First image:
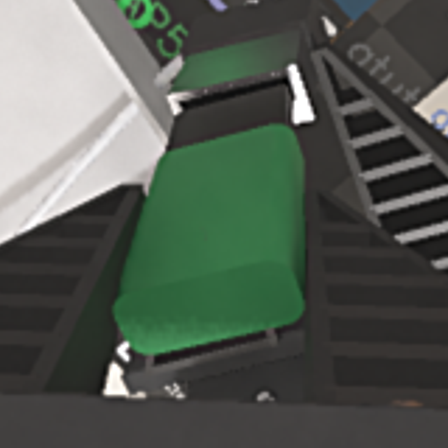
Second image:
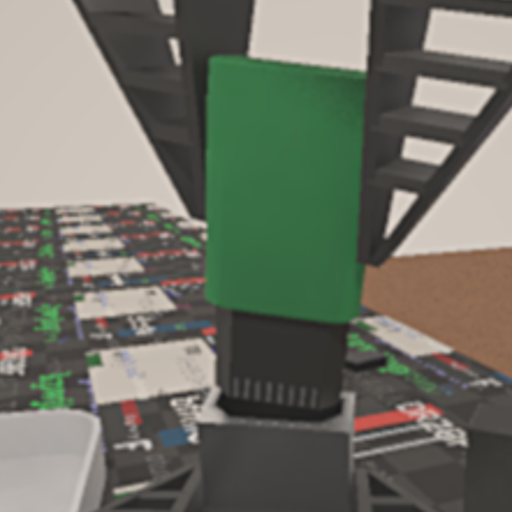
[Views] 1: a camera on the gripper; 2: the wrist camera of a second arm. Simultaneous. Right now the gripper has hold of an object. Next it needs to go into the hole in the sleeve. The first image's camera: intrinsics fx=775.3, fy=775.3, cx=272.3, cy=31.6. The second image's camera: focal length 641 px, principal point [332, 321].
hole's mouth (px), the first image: [239, 106]
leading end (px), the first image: [236, 114]
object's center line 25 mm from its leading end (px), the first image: [225, 191]
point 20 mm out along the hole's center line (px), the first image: [220, 165]
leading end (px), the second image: [277, 392]
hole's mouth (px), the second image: [278, 406]
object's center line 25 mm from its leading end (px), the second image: [288, 251]
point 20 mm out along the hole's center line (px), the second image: [274, 298]
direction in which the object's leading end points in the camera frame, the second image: [-0.10, 0.88, 0.46]
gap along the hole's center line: 3 mm
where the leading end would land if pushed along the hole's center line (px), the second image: [278, 407]
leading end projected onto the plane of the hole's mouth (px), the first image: [239, 107]
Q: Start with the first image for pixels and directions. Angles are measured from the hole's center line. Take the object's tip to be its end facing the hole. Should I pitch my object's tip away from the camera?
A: No.
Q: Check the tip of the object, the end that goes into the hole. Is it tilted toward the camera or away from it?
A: Away from it
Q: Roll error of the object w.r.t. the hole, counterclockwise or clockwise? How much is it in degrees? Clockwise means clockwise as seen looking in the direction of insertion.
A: 0°
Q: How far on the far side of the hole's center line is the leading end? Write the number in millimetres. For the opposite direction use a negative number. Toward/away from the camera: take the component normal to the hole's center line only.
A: 0
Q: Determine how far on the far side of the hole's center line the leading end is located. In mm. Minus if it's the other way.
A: 0
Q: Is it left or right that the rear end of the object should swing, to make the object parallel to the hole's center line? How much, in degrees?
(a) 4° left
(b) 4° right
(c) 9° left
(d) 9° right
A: a
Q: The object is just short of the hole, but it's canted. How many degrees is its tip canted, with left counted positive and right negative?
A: +4°
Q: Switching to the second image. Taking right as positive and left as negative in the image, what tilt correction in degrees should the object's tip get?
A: 5°
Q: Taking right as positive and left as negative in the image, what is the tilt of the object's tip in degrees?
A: -5°
